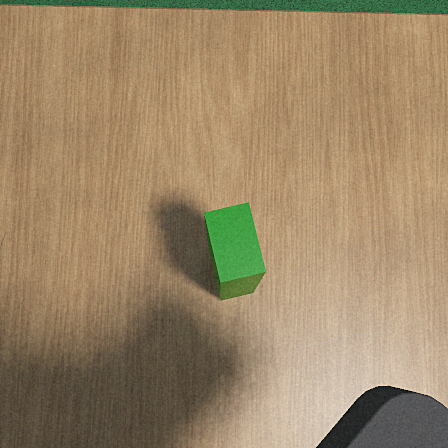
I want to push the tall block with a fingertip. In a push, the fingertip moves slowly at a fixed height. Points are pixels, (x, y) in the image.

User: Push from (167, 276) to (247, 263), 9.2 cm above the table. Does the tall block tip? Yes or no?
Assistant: Yes
